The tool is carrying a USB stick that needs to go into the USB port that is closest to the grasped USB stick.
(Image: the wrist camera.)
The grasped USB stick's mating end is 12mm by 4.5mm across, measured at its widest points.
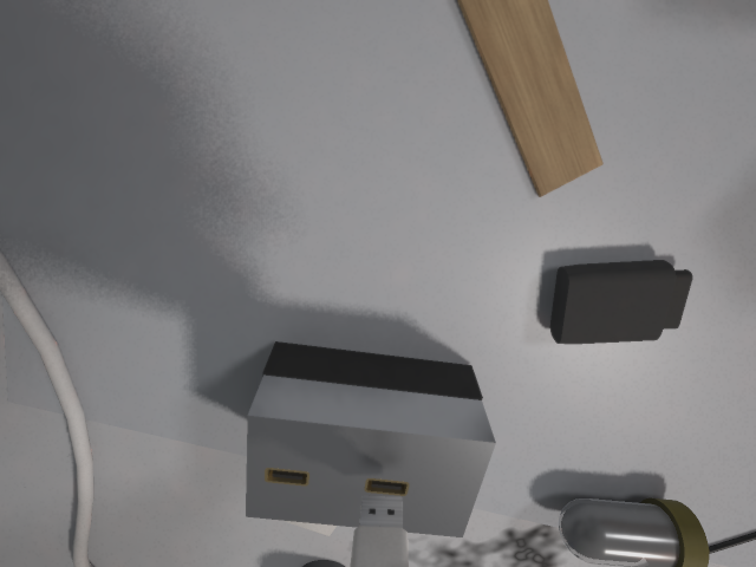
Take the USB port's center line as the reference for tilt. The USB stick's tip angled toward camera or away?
away

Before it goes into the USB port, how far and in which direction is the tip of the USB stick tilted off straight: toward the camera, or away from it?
6° away from the camera

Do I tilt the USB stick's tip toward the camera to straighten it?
Yes.

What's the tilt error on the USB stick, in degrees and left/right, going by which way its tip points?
2° right

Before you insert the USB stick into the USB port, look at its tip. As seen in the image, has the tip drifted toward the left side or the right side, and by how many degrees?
The right side, 2 degrees

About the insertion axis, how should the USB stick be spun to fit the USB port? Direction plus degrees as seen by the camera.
CW 8°

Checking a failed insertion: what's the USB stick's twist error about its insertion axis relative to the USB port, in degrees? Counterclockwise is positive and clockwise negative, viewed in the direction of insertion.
8°

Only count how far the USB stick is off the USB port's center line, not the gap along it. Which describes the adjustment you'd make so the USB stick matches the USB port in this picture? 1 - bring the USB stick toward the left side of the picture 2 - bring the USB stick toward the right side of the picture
2

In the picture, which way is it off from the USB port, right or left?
left

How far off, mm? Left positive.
1 mm

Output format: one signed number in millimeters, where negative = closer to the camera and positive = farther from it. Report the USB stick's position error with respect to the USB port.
-3

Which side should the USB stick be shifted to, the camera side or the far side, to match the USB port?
The far side, 3 mm.
